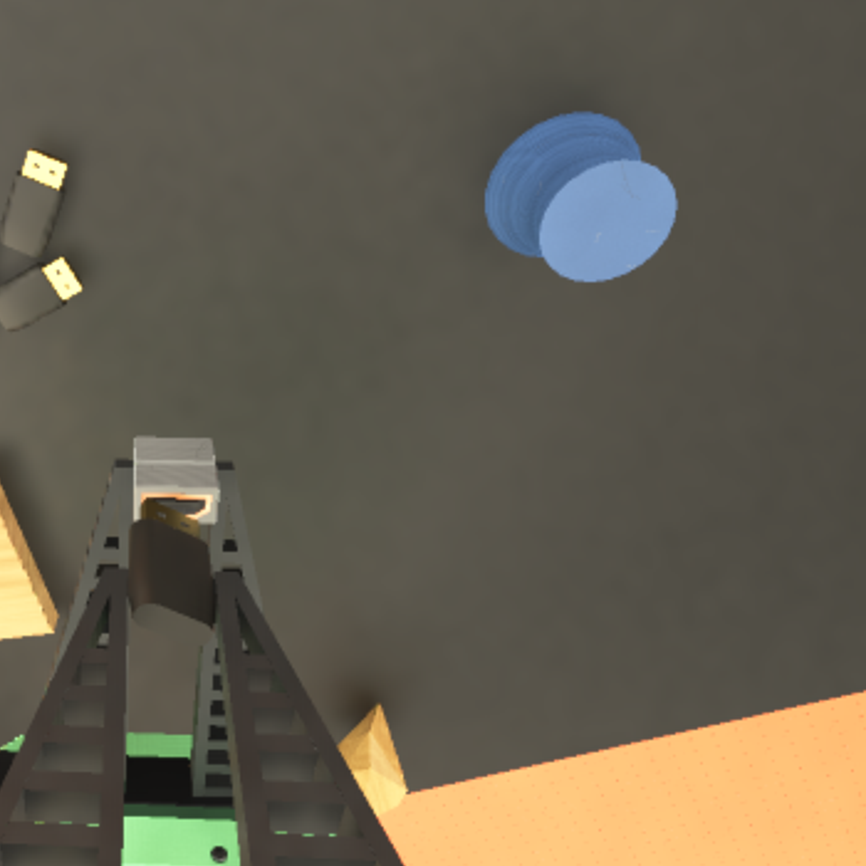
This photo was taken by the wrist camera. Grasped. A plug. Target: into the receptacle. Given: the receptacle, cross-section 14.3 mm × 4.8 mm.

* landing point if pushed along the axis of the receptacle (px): x=167, y=499
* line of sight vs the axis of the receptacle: 37 deg
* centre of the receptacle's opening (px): x=175, y=505
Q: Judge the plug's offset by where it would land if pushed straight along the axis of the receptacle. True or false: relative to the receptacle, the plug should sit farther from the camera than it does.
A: True
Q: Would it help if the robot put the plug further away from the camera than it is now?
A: Yes
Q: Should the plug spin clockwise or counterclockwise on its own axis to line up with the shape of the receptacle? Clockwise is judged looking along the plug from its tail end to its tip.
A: counterclockwise
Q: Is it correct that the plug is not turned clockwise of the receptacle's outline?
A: No
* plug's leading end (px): x=167, y=515
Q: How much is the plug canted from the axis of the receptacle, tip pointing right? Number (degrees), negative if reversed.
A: 0
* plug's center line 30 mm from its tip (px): x=172, y=606
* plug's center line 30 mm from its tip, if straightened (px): x=172, y=606
